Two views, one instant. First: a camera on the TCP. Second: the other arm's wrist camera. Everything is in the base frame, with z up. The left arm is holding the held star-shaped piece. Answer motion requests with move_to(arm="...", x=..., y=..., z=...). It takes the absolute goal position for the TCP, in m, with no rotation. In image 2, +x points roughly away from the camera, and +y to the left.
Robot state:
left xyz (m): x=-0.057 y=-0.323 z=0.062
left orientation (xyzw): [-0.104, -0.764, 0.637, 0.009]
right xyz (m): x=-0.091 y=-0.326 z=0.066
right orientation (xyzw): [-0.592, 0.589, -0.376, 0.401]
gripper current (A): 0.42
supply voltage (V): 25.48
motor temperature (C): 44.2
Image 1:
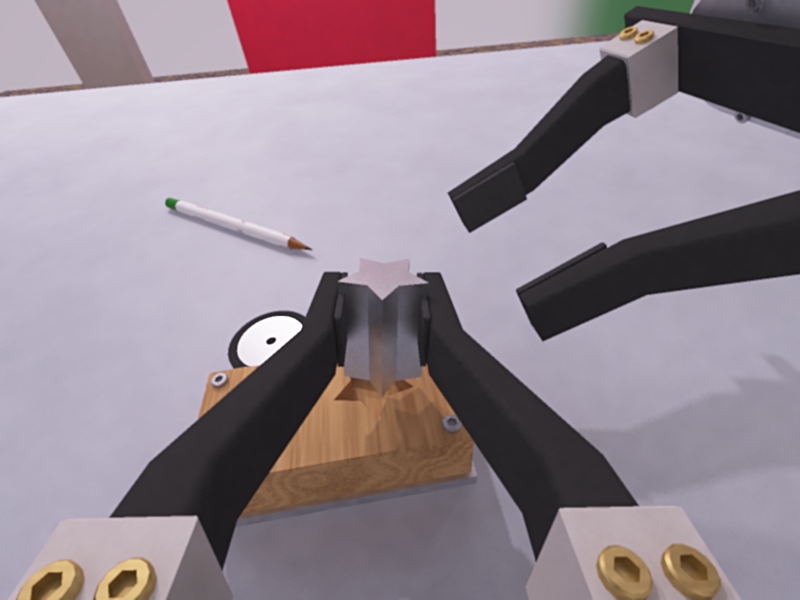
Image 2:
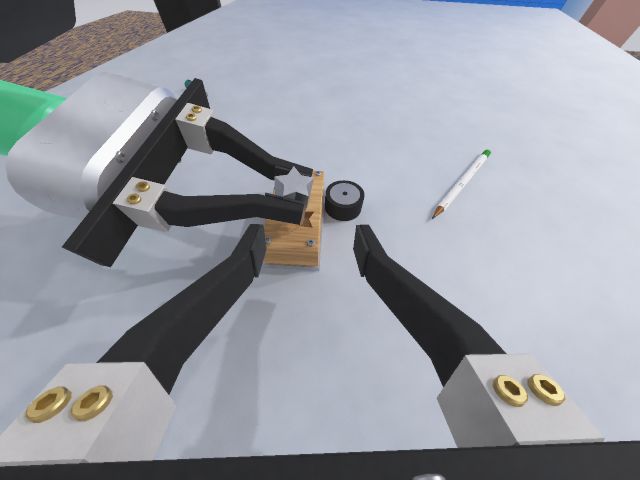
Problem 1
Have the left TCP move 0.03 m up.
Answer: move_to(arm="left", x=-0.057, y=-0.323, z=0.092)
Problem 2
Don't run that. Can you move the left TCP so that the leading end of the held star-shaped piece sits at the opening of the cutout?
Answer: move_to(arm="left", x=-0.053, y=-0.327, z=0.050)
